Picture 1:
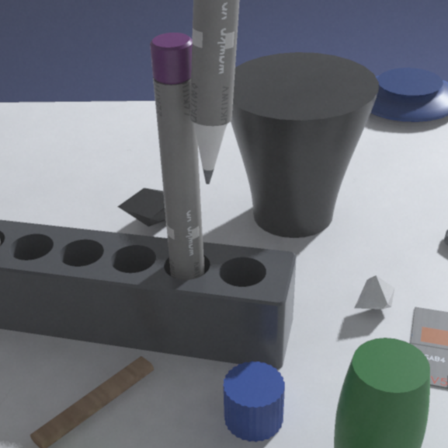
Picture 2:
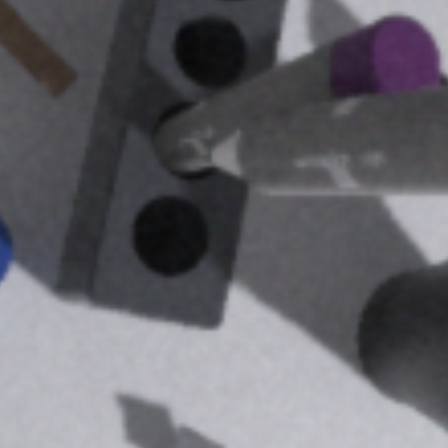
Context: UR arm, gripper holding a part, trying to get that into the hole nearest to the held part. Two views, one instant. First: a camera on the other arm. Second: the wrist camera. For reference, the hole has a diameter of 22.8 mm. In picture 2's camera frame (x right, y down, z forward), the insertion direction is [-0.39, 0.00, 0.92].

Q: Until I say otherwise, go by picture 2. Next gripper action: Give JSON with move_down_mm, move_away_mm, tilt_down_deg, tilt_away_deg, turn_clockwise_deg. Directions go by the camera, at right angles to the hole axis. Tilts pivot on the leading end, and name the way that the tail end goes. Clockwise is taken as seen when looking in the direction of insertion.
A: {"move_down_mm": 16.7, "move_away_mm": 7.1, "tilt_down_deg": -6, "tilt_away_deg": -5, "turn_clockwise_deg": 0}
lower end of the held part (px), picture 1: (207,183)
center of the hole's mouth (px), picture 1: (242,271)
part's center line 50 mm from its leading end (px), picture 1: (213,63)
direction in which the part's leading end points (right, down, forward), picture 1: [-0.02, 0.82, 0.58]
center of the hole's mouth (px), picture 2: (170,235)
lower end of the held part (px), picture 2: (207,157)
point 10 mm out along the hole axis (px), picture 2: (182,234)
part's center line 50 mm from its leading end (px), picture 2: (336,147)
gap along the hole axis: 5.68 cm
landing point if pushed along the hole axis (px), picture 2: (133,182)
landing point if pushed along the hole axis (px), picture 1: (212,286)
